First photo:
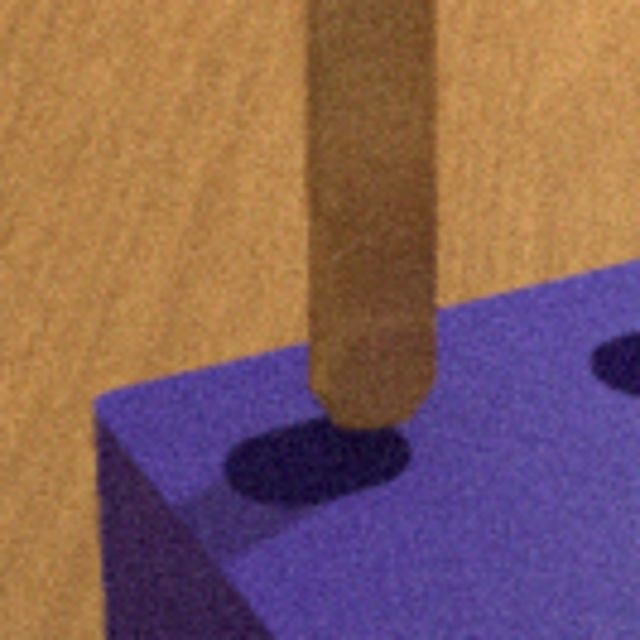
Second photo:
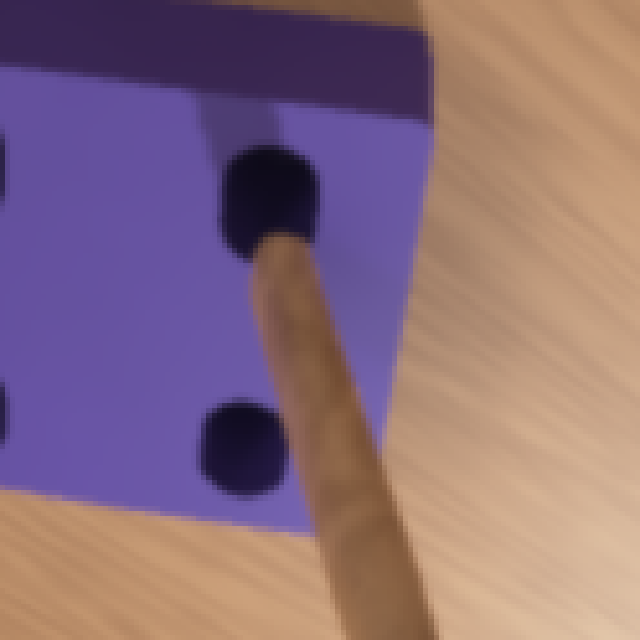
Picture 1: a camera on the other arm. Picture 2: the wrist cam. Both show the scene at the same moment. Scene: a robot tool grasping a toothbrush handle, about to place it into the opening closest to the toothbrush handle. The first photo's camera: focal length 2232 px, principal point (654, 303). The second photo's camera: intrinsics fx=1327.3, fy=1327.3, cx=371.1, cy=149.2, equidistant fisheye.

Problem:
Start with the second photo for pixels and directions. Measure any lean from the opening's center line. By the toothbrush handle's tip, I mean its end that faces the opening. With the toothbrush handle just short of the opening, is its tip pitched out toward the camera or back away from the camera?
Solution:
Out toward the camera
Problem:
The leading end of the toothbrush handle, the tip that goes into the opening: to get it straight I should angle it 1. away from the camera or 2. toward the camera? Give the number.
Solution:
1
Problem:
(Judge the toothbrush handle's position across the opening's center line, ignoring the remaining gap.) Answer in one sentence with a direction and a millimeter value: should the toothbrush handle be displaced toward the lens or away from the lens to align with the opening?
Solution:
It should be displaced 7.2 mm toward the lens.
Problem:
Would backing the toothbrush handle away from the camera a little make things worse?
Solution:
Yes
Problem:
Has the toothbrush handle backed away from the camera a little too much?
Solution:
Yes
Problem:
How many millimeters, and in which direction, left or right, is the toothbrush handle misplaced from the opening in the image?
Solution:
2.4 mm, right
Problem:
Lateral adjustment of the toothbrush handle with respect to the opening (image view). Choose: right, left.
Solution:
Left
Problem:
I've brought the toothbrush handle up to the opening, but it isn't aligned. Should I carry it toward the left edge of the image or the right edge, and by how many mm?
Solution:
The left edge, 2.4 mm
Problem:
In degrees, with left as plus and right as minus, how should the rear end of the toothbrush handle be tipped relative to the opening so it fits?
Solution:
+18°
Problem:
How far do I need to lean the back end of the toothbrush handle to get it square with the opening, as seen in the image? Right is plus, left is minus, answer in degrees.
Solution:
-18°
